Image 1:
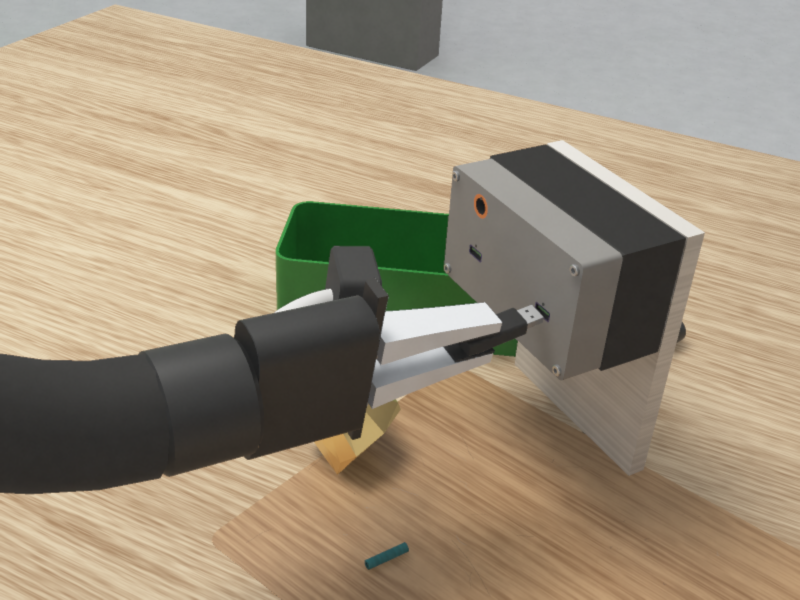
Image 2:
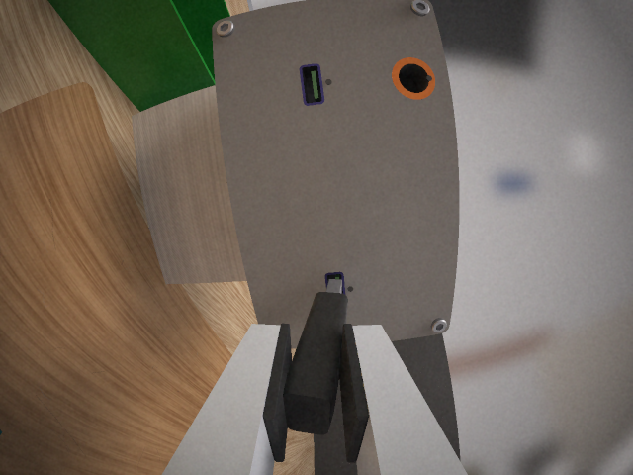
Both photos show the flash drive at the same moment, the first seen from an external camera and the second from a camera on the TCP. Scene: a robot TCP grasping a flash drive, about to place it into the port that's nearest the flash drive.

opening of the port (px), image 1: (542, 311)
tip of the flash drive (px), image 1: (537, 313)
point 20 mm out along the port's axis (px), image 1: (513, 320)
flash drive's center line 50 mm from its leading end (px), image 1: (462, 343)
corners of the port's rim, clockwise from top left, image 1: (536, 302), (549, 314), (548, 321), (535, 309)
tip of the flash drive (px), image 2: (335, 294)
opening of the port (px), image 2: (335, 290)
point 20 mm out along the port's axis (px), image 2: (336, 322)
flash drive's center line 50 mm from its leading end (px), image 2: (306, 415)
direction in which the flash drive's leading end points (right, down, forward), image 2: [0.17, -0.30, 0.94]
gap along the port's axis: 3.2 mm
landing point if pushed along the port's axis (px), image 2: (335, 289)
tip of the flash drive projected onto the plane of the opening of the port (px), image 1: (542, 312)

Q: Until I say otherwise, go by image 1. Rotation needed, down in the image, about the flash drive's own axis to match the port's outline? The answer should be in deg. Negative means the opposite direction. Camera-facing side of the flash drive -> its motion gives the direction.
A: -7

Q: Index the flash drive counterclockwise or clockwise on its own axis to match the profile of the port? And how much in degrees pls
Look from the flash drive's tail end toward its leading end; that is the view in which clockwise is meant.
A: counterclockwise, 7°

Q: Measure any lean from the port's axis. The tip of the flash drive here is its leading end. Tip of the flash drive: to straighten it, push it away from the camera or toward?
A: Away

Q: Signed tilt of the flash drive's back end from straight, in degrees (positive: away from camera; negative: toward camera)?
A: +4°

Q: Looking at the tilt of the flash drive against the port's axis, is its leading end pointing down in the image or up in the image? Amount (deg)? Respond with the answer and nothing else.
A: up, 5°

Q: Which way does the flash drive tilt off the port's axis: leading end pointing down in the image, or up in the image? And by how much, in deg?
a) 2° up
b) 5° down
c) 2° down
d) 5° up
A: d

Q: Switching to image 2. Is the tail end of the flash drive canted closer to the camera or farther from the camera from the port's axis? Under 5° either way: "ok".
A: ok
